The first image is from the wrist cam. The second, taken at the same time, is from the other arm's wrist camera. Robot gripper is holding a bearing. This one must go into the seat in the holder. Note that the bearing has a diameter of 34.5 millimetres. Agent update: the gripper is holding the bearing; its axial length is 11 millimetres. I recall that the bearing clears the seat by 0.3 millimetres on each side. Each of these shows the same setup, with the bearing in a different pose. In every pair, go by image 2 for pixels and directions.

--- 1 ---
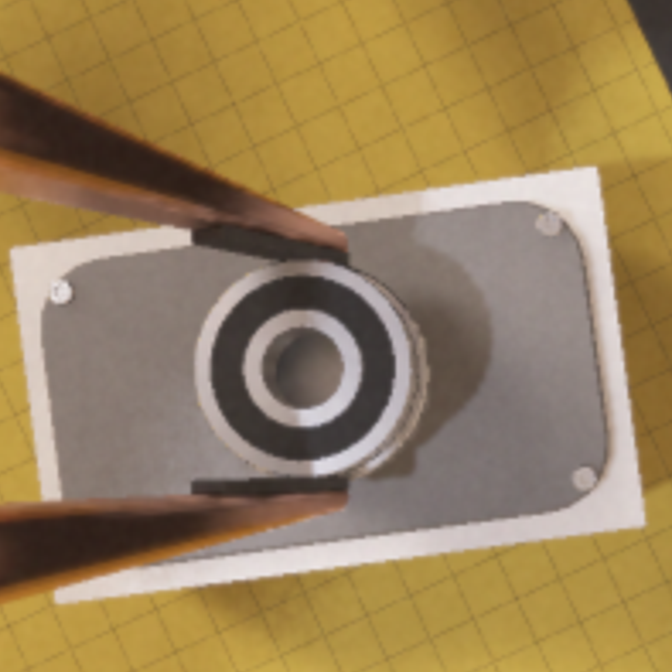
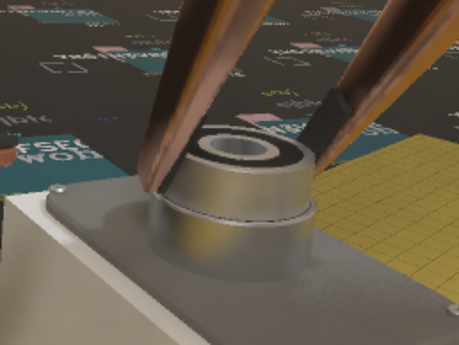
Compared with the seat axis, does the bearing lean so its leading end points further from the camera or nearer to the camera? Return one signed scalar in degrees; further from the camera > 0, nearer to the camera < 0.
0.0
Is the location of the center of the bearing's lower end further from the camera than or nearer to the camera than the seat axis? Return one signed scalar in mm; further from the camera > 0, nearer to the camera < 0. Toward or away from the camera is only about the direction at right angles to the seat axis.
0.0
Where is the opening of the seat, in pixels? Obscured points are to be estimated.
[233, 192]
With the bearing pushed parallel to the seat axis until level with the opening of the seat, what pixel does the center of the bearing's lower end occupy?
[233, 192]
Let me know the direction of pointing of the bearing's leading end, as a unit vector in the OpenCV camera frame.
[-0.08, 0.98, 0.18]
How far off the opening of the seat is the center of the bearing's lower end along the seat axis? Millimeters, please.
0.2 mm

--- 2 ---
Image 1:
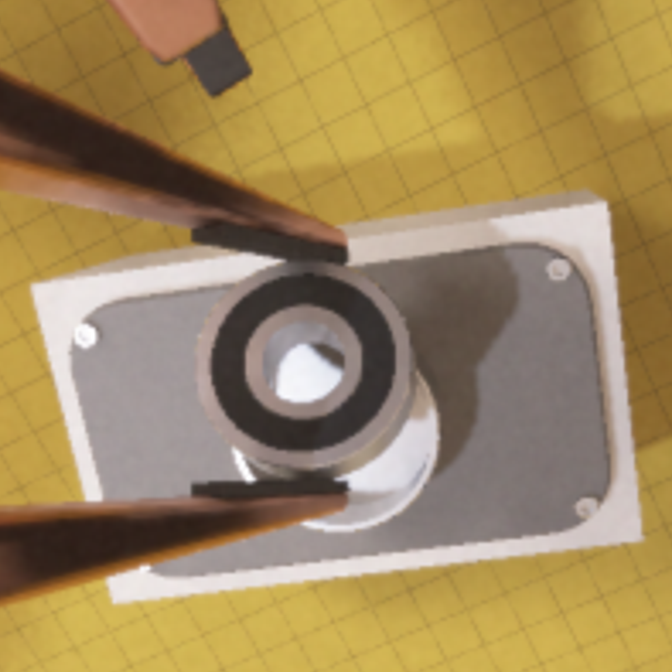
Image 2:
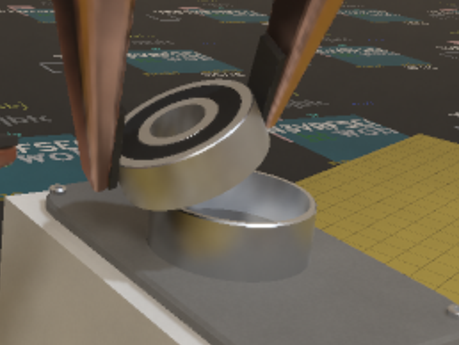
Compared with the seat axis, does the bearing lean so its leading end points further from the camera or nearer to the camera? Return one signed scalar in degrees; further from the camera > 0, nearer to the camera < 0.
14.4
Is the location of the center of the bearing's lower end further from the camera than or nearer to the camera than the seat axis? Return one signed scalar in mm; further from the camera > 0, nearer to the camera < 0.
-7.2
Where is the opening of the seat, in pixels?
[233, 192]
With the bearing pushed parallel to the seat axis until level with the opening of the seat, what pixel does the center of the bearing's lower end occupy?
[191, 198]
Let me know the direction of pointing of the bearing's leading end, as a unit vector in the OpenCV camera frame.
[0.38, 0.87, 0.32]
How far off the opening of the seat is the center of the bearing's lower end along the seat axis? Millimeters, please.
8.5 mm

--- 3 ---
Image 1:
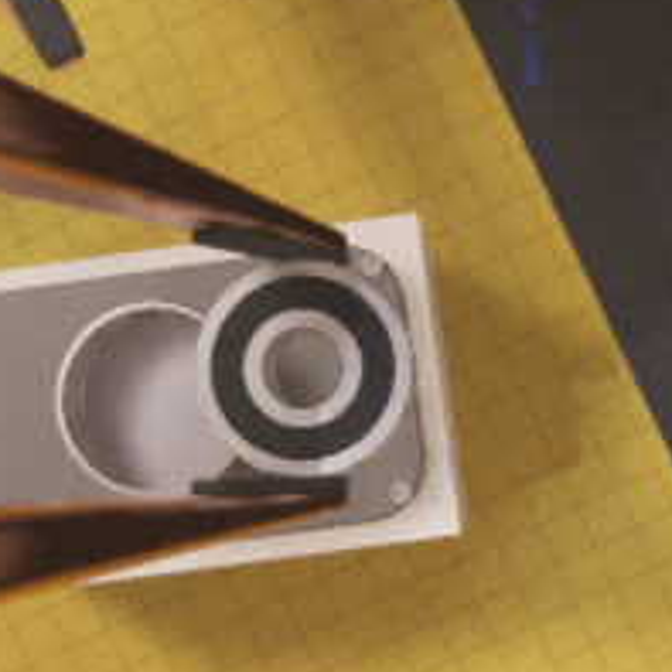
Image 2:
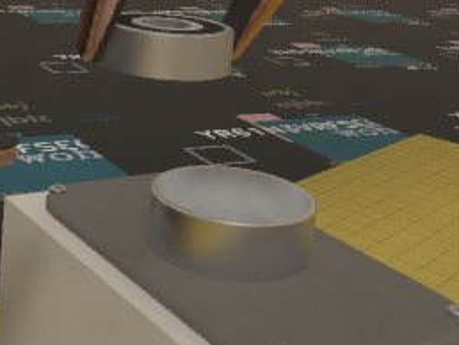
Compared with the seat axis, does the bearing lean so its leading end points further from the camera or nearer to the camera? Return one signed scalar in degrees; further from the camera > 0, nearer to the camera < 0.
0.0
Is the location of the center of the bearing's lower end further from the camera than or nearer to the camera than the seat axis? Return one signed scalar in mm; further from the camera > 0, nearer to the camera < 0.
28.3
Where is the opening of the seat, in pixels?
[233, 192]
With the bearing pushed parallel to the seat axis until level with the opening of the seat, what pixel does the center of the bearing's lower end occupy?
[155, 146]
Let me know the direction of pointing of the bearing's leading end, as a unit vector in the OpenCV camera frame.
[-0.08, 0.98, 0.18]
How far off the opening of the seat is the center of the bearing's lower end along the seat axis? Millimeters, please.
22.1 mm

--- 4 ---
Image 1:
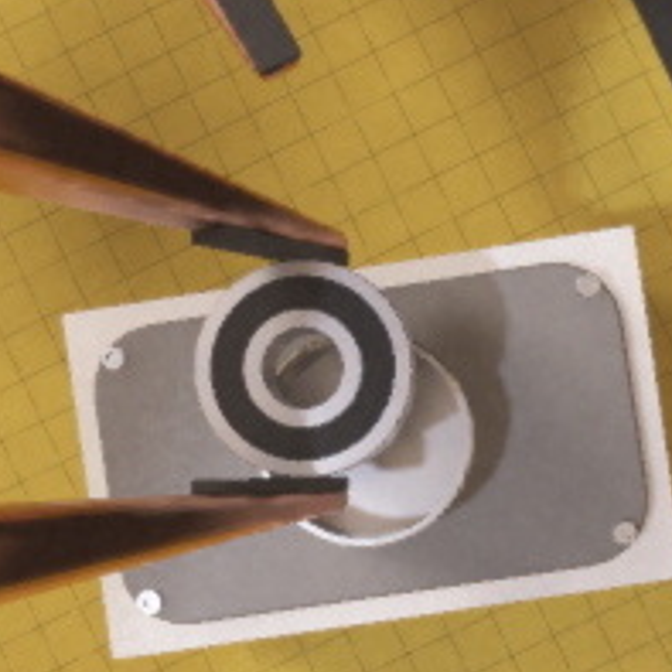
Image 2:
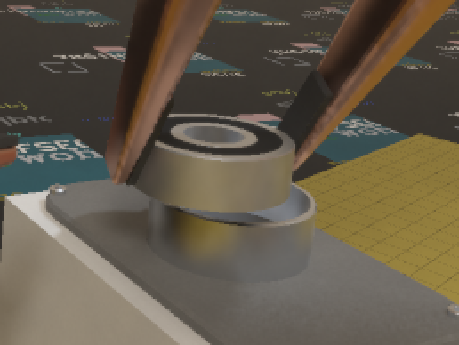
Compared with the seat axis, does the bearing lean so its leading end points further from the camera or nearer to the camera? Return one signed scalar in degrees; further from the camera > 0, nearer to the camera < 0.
-0.4
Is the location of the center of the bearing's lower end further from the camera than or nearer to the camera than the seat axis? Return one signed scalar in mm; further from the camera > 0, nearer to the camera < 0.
-11.9
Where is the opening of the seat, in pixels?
[233, 192]
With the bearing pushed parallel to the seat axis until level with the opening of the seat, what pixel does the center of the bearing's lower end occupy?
[206, 207]
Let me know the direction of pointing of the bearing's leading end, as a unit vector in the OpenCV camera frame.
[-0.07, 0.98, 0.17]
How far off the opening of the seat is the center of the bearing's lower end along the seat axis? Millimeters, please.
5.6 mm
